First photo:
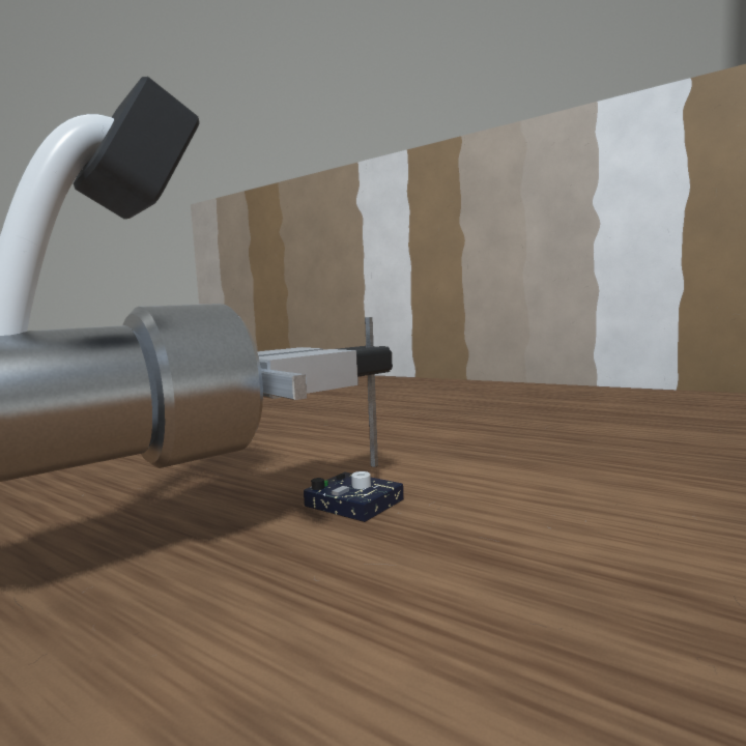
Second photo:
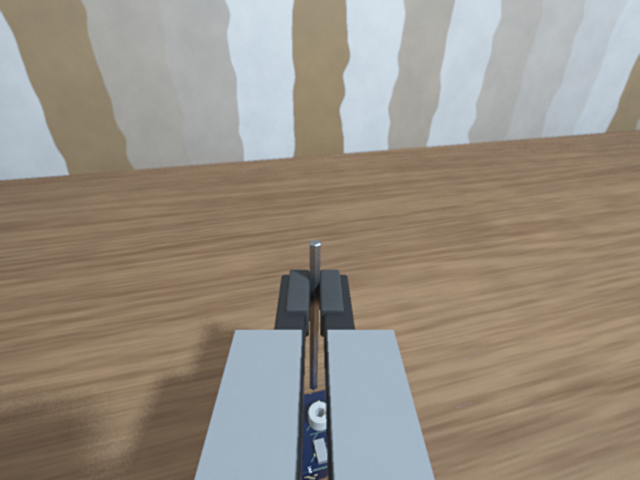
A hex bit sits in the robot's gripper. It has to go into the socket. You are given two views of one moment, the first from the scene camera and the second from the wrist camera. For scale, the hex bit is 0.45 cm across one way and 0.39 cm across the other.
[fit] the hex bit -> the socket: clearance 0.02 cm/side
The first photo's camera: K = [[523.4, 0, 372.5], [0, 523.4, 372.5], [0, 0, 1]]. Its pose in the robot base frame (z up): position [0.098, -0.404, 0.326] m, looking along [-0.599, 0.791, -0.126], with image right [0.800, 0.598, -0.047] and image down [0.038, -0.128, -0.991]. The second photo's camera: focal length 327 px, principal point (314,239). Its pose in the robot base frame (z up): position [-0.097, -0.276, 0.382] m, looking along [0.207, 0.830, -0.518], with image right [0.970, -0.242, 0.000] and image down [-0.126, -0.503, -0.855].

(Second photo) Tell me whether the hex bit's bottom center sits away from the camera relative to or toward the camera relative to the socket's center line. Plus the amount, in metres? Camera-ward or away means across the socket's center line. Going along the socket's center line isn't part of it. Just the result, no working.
away, 0.0119 m

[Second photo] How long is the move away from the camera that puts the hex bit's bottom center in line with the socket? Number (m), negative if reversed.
-0.0119

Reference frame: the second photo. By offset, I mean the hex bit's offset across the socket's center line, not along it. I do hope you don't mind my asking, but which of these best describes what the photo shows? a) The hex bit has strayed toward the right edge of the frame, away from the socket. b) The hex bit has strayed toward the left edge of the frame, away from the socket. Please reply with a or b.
b

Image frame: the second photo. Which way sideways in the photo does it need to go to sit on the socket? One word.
right

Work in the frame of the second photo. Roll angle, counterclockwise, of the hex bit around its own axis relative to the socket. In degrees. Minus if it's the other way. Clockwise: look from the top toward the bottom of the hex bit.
-14.0

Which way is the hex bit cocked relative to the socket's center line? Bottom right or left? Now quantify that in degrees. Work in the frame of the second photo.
left, 0.6 degrees
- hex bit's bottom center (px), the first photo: (374,466)
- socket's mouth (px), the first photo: (360,474)
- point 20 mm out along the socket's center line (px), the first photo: (359,437)
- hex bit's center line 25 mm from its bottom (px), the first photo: (372,422)
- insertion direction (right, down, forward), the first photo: [0.05, 0.99, 0.13]
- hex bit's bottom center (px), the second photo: (313,386)
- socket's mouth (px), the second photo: (319,411)
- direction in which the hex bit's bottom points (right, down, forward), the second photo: [-0.01, 0.86, 0.52]
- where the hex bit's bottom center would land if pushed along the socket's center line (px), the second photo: (313,388)
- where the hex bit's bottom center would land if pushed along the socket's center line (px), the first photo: (374,468)
